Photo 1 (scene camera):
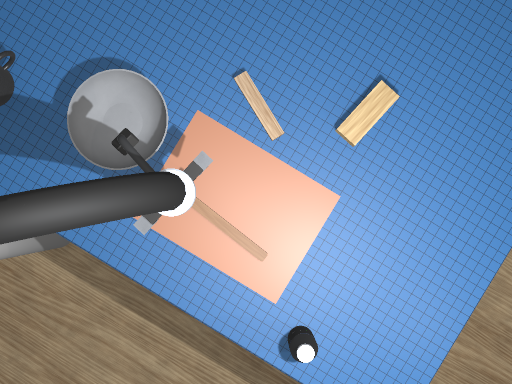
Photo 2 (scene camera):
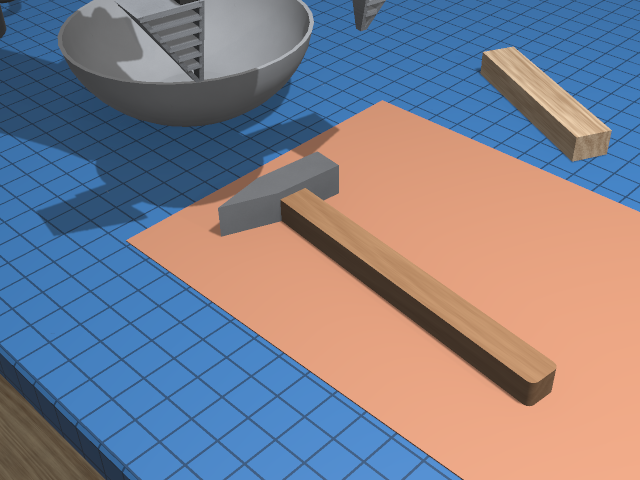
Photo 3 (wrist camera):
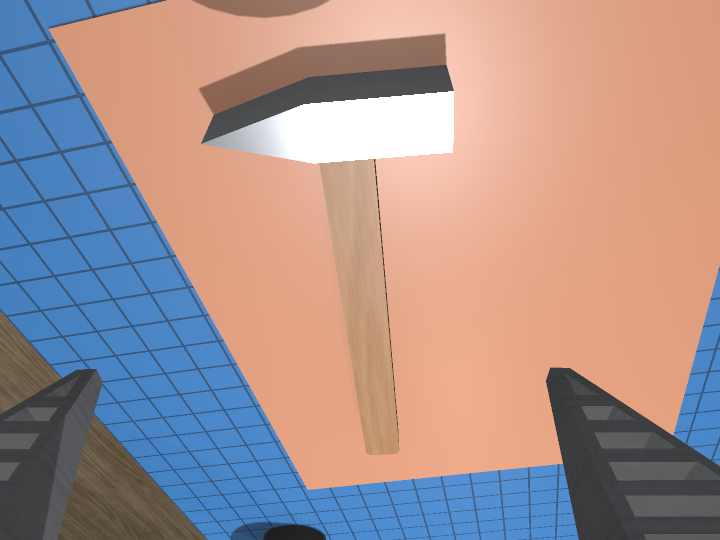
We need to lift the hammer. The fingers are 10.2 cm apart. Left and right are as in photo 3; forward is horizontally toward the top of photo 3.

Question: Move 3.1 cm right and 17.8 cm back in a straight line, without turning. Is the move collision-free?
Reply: Yes.
